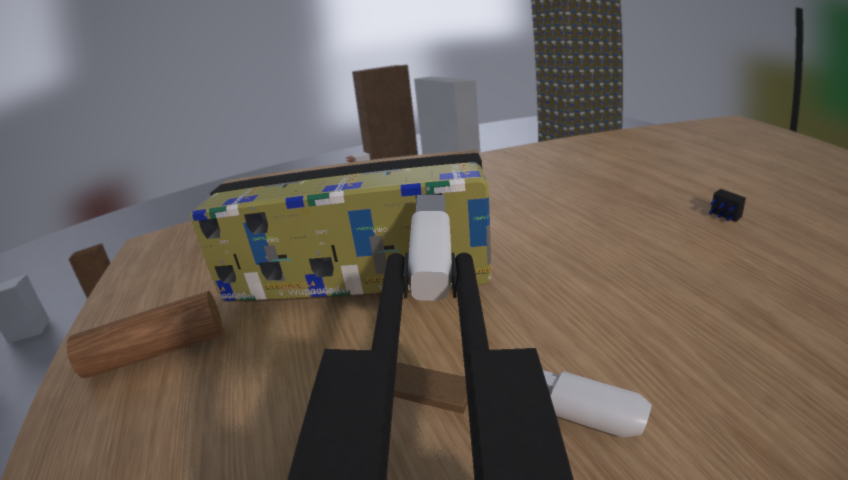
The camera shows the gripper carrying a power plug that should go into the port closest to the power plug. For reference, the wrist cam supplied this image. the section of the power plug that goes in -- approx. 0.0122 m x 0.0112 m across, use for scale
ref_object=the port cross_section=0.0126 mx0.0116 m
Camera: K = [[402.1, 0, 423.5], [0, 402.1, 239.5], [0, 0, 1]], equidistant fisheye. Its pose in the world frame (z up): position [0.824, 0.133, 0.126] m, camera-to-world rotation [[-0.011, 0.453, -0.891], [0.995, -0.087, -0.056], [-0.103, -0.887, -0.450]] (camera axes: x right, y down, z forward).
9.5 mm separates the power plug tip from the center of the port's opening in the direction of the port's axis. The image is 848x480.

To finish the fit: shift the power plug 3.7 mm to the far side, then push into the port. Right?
No. Swing the power plug's tail end 8 degrees to the near side, pivoting on its tip. Twist it 5 degrees counterclockwise, as seen from its tail end. Then make that move, and guide it straight in.

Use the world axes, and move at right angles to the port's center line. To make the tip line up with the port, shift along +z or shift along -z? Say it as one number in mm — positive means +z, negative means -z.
-3.7

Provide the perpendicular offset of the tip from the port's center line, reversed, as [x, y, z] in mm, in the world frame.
[0.0, -0.8, -3.7]

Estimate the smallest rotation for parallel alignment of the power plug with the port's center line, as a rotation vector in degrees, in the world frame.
[0, -8, 1]

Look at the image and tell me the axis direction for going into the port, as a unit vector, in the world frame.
[-1.00, 0.00, 0.00]
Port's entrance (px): (429, 205)
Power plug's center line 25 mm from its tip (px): (430, 237)
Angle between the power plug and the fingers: 8 degrees
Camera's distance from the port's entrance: 19.1 cm
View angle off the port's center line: 22 degrees
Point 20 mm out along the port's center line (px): (429, 223)
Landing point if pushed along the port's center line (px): (430, 198)
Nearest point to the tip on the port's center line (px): (429, 213)
